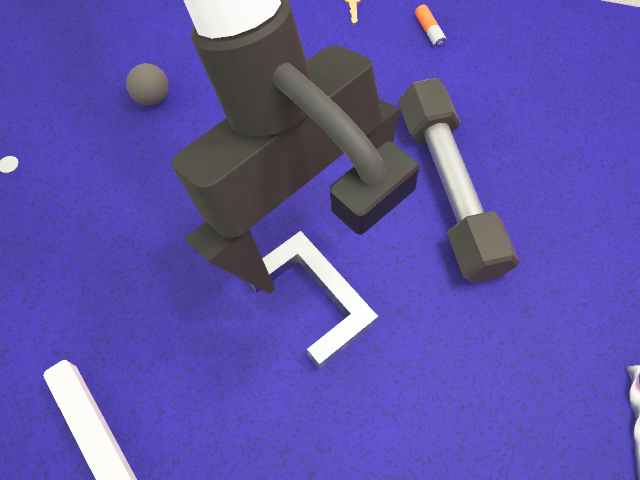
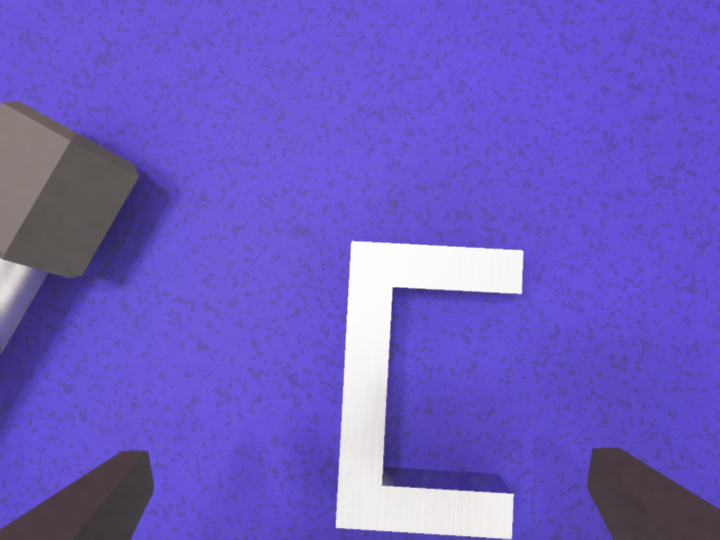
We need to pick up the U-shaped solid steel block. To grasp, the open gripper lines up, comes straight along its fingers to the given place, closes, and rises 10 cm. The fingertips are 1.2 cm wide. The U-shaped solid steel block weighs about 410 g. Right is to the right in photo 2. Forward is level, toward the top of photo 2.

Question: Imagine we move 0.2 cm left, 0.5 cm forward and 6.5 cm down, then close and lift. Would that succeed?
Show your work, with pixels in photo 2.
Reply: Open fingertips: (225, 390) and (501, 387)
Their height above the table: 0.9 cm
Way in: clear.
The fingers overlap it by 1.2 cm from their tips.
Width at the pads: 1.5 cm
Once gripped, the pads press on it head-on.
Weight: about 410 g
Center of mass: (404, 381)
The pads can hold that.
Answer: Yes

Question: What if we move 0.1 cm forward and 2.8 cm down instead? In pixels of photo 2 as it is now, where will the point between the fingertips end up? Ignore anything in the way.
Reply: (368, 428)

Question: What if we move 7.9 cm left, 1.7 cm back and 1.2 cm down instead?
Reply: (63, 515)

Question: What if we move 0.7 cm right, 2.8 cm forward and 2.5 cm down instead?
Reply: (393, 338)

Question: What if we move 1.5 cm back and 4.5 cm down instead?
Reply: (368, 463)

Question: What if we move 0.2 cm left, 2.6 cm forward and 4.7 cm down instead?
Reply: (363, 338)
